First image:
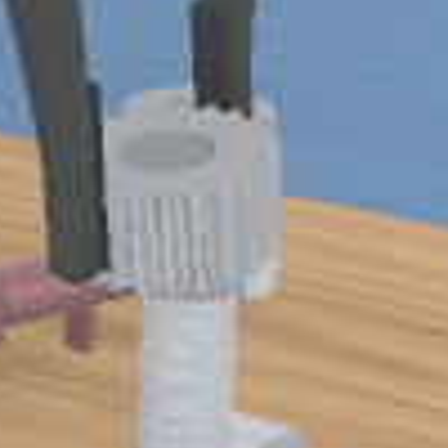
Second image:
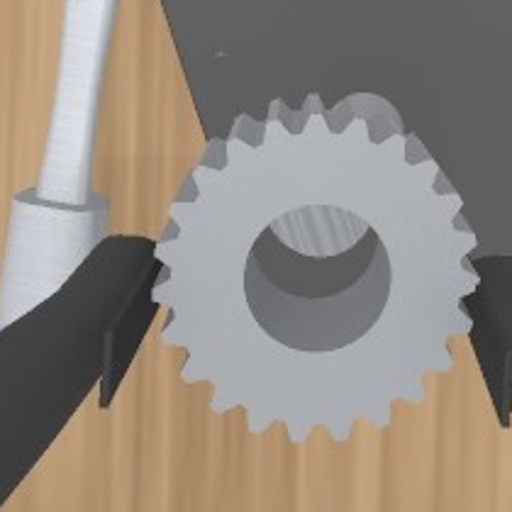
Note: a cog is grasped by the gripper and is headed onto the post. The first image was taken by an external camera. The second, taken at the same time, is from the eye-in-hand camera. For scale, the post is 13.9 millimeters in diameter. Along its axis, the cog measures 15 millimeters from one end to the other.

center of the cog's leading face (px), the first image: [175, 244]
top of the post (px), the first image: [190, 287]
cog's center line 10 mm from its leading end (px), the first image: [170, 183]
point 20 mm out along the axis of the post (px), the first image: [195, 158]
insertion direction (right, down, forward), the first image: [-0.05, 0.95, 0.32]
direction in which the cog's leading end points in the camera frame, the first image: [0.05, 0.89, 0.46]
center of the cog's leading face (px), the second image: [314, 234]
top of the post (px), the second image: [318, 199]
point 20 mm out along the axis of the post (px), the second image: [288, 244]
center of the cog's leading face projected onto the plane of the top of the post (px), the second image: [323, 220]
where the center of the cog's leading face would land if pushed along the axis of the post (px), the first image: [173, 285]
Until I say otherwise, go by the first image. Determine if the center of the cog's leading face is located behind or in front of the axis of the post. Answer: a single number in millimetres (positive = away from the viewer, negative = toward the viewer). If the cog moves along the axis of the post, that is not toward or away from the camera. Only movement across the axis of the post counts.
0.7
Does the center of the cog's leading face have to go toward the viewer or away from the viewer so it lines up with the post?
toward
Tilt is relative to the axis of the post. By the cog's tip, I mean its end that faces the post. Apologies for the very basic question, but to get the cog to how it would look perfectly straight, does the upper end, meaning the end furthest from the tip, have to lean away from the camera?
Yes
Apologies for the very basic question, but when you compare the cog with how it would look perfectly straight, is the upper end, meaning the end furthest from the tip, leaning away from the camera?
No
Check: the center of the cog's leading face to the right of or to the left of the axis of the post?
left
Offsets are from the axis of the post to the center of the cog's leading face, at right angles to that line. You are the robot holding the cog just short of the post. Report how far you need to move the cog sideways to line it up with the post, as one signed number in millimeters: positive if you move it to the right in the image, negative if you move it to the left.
+2.5 mm
